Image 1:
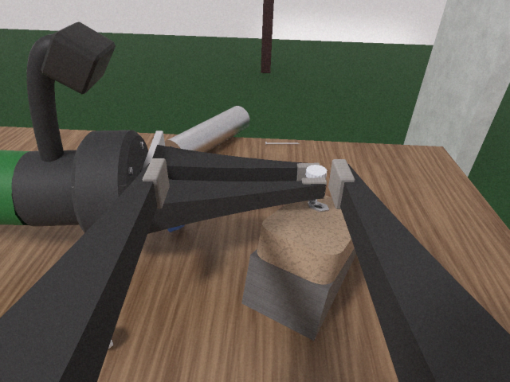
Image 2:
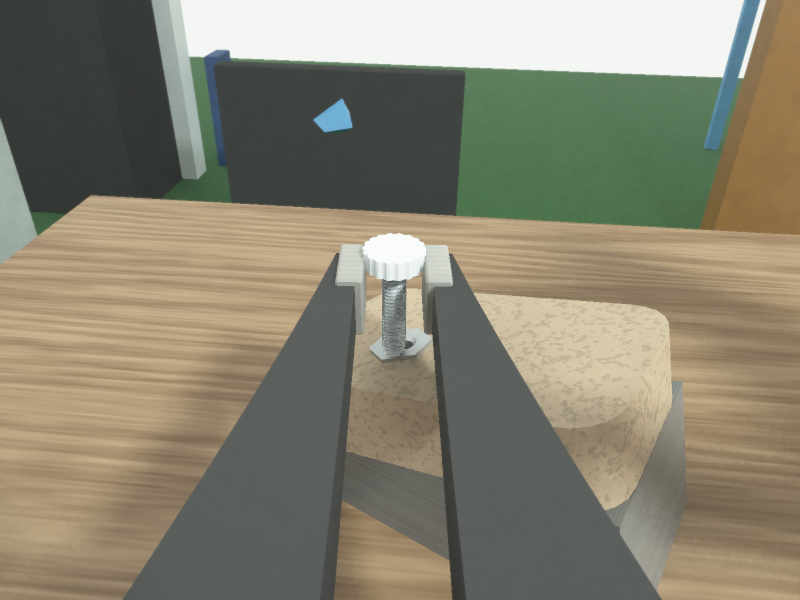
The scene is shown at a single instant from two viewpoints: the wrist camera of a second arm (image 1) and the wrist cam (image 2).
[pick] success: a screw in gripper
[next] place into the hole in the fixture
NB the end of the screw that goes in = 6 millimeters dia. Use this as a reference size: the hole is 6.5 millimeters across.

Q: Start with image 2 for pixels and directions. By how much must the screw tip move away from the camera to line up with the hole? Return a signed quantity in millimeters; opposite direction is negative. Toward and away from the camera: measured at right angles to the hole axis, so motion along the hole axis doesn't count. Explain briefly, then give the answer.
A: Image 2: tip at (393, 349), hole at (400, 343)
Image 1: tip at (312, 203), hole at (318, 205)
Let g be the gap along the axis, d the offset away from image 2's camera, and s the offset to the right in image 2
s ≈ -1.9 mm
In image 2 it looks -1.1 mm out along the axis: 0.89 g + 0.45 d = -1.1
In image 1 it looks -4.6 mm across the axis (right is positive): 0.9 d + 0.44 s = -4.6
Solving: g = 0.9 mm, d = -4.2 mm
Answer: 4.2
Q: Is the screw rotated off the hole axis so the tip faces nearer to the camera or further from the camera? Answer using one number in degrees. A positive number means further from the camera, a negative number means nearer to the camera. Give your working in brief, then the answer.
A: If it were straight, the screw would be seen about 63° from end-on
It's seen about 52° from end-on
Its tail end leans 63 - 52 = 11° nearer to the camera, so its tip points further from the camera
Answer: 11
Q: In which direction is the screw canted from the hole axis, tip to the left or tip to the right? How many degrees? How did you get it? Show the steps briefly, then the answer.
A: Tip at (393, 349)
20 mm back along its center line: (394, 281)
If it were straight, that would be at (376, 276)
The difference has a component of 15.9 px to the right
At about 4.22 px/mm, that's 15.9 / 4.22 = 3.8 mm
Its tail end leans asin(3.8 / 20) = 11° that way, so its tip points to the left
Answer: Left, 11°
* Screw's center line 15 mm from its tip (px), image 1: (314, 186)
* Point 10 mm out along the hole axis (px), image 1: (321, 193)
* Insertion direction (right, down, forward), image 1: [-0.16, 0.92, 0.37]
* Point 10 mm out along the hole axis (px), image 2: (392, 308)
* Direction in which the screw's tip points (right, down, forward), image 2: [-0.01, 0.84, 0.54]
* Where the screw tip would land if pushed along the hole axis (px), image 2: (394, 352)
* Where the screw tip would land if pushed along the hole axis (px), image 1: (312, 204)
